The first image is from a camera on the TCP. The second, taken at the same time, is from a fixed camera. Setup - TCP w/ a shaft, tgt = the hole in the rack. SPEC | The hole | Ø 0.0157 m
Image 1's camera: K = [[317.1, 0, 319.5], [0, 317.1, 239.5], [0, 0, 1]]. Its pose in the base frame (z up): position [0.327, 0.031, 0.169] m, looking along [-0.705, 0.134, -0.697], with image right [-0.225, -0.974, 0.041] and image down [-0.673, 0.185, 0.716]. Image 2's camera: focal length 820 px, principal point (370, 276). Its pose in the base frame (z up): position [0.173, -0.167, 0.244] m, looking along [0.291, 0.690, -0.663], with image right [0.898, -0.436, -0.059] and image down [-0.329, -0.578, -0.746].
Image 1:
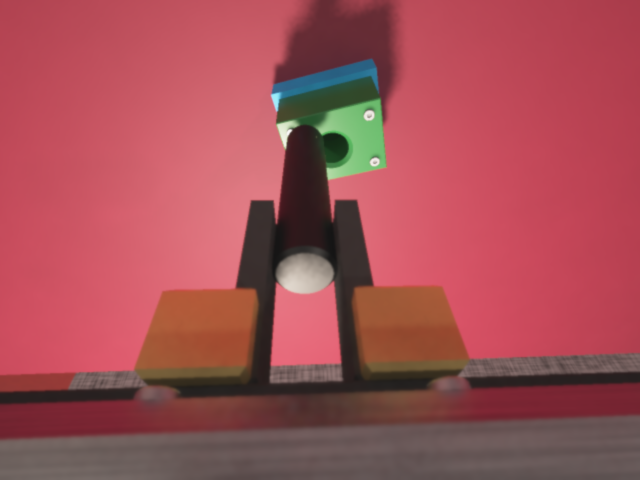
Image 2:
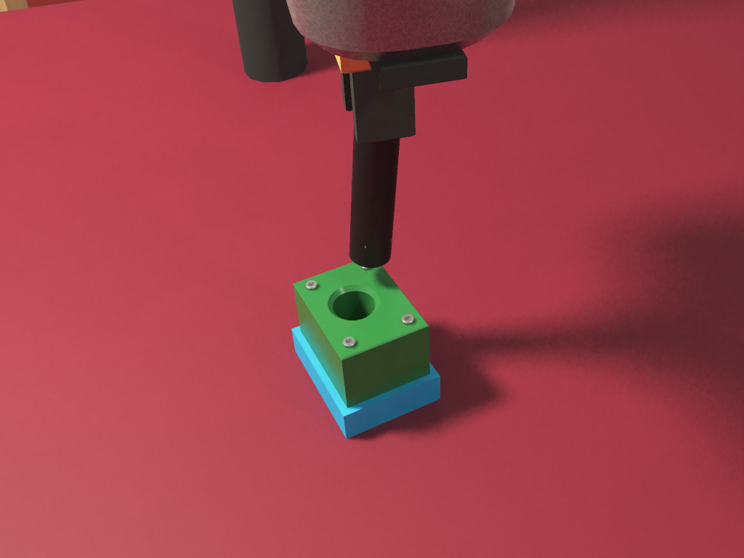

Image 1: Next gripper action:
Swing the shaft's back end 6° away from the camera, pivoting on its leading end. Shift the shaft 12 mm right and 10 mm away from the camera. Then slide it straight in.
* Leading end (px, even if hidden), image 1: (305, 142)
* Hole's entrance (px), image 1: (332, 150)
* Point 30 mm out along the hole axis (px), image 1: (337, 190)
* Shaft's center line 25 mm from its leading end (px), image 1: (305, 170)
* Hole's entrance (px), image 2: (353, 302)
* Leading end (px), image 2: (369, 256)
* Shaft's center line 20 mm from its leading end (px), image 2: (372, 212)
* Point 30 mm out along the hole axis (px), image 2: (347, 238)
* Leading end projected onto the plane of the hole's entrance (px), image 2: (371, 275)
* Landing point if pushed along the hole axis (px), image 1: (304, 131)
